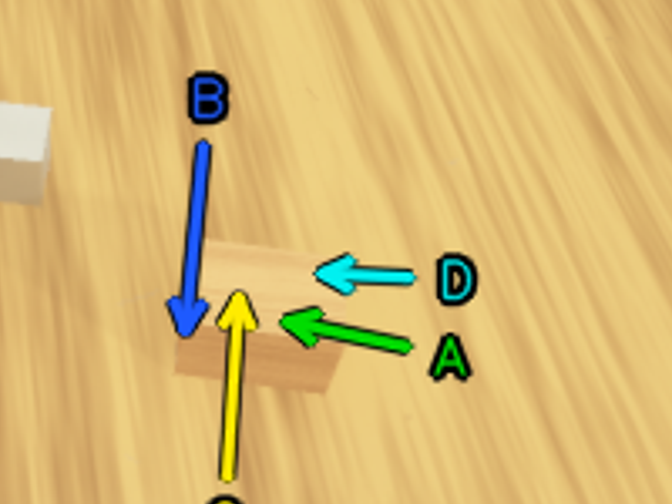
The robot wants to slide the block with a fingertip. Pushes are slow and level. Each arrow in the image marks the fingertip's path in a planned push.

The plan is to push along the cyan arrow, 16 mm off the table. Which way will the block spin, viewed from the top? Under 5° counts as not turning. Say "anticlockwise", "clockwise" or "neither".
anticlockwise
